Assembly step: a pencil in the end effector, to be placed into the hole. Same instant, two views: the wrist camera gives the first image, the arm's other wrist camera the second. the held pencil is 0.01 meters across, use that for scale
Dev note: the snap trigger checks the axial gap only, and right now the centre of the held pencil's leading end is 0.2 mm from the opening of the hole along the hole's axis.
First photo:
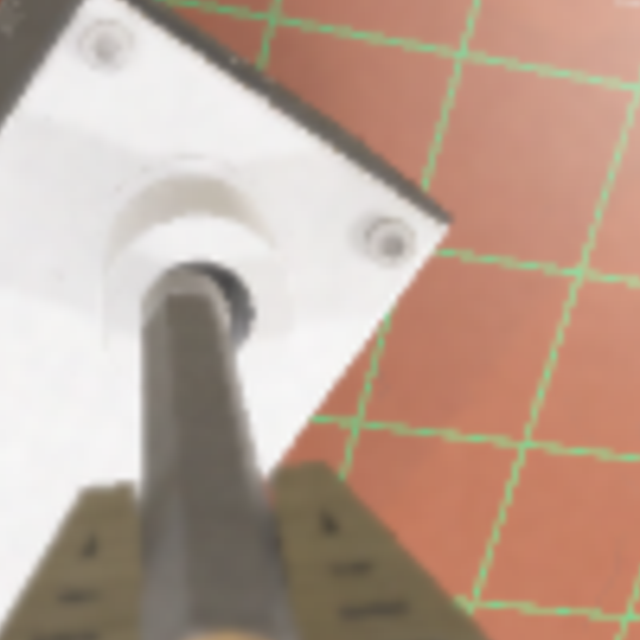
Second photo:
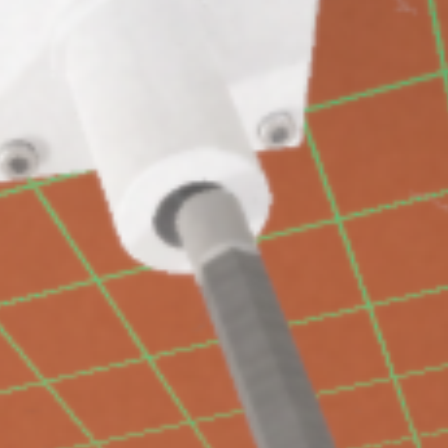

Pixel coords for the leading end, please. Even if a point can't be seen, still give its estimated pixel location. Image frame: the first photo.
x=183, y=311
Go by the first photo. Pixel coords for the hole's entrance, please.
x=198, y=315
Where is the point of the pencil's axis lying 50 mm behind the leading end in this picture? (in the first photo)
x=196, y=430
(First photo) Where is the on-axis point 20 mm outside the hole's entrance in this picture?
x=204, y=355
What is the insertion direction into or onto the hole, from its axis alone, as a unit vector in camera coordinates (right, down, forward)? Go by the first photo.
[0.00, -0.29, 0.96]
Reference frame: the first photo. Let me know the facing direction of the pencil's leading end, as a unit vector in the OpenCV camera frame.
[0.00, -0.29, 0.96]
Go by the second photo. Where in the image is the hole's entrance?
x=195, y=216
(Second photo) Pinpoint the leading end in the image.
x=207, y=212
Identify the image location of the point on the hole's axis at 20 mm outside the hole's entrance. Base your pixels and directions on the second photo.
x=233, y=319
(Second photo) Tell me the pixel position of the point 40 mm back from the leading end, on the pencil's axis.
x=288, y=428
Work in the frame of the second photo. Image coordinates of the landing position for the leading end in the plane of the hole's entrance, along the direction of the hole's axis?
x=207, y=211
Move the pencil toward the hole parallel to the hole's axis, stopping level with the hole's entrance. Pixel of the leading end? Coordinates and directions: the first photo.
x=183, y=310
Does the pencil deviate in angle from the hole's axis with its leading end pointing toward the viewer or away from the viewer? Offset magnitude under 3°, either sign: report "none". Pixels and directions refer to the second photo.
none
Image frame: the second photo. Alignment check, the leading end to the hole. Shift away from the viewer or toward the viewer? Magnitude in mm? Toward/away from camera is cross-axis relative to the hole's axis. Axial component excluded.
0.0 mm
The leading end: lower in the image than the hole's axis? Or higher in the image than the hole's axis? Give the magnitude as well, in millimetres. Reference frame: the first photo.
higher, 0.5 mm
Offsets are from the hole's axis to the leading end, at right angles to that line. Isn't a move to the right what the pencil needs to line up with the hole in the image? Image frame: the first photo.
Yes
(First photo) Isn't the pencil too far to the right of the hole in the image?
No
